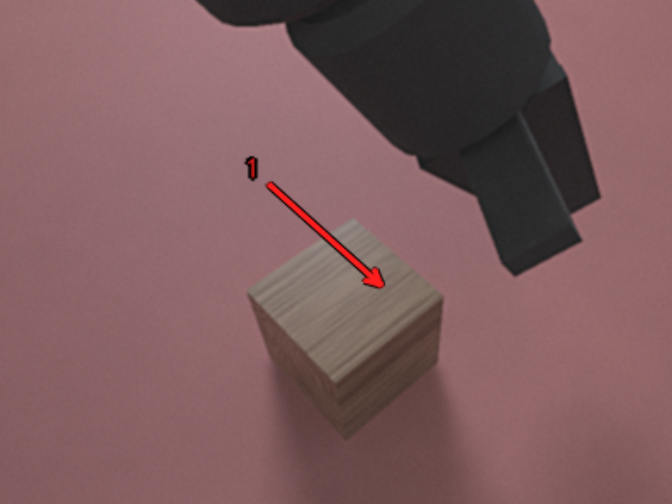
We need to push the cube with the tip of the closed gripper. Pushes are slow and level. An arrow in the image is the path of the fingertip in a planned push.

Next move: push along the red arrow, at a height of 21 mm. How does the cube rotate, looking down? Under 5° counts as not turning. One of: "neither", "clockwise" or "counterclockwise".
clockwise
